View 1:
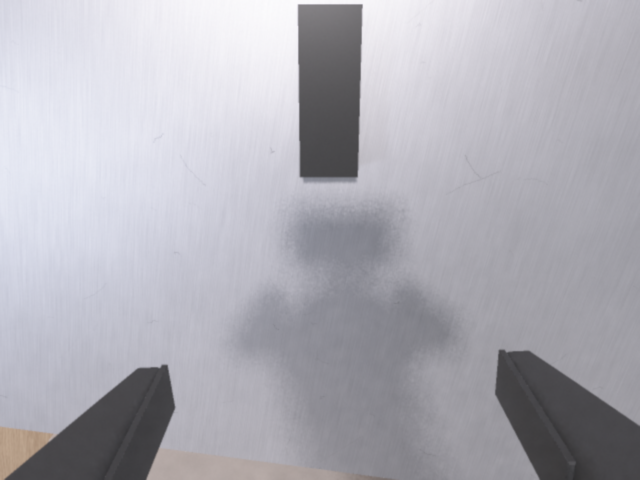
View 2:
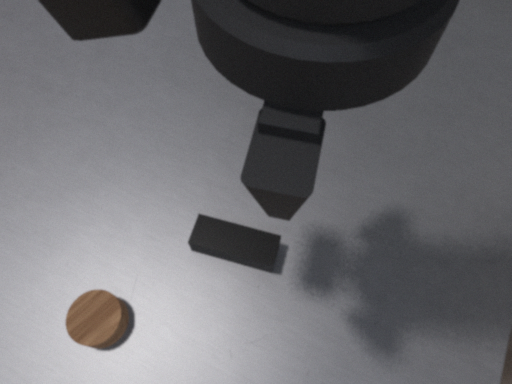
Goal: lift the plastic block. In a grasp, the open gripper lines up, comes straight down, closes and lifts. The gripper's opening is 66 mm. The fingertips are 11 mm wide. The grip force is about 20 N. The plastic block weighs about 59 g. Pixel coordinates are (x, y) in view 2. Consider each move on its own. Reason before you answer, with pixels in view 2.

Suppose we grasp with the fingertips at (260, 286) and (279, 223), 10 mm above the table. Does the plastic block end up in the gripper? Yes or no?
Way in: clear.
The fingers overlap it by 16 mm from their tips.
Width at the pads: 30 mm
Once gripped, the pads press on it head-on.
Weight: about 59 g
Center of mass: (235, 243), 35 mm horizontally from the middle of where it's gripped
The pads can hold that.
Answer: Yes

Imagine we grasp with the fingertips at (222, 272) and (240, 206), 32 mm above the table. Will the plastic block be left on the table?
Way in: clear.
Between the pads: nothing. They close 6 mm short of it.
Answer: Yes

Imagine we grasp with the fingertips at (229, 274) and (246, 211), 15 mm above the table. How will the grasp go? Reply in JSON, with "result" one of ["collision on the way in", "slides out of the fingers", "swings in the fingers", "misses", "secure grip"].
Way in: clear.
The fingers overlap it by 11 mm from their tips.
Width at the pads: 30 mm
Once gripped, the pads press on it head-on.
Weight: about 59 g
Center of mass: (235, 243), 3 mm horizontally from the middle of where it's gripped
The pads can hold that.
Answer: {"result": "secure grip"}

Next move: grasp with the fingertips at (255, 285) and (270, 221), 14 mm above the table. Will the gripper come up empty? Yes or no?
Way in: clear.
The fingers overlap it by 12 mm from their tips.
Width at the pads: 30 mm
Once gripped, the pads press on it head-on.
Weight: about 59 g
Center of mass: (235, 243), 28 mm horizontally from the middle of where it's gripped
The pads can hold that.
Answer: No

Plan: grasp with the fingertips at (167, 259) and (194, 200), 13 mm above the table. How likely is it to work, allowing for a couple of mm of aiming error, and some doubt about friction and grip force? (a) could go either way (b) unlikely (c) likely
Way in: clear.
Between the pads: nothing. They close 8 mm to the side of it.
Answer: b

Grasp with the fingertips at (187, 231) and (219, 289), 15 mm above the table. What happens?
Way in: clear.
The fingers overlap it by 11 mm from their tips.
They only catch its edge, so the first finger pushes it aside.
Answer: A finger catches its edge, and pushes it aside.
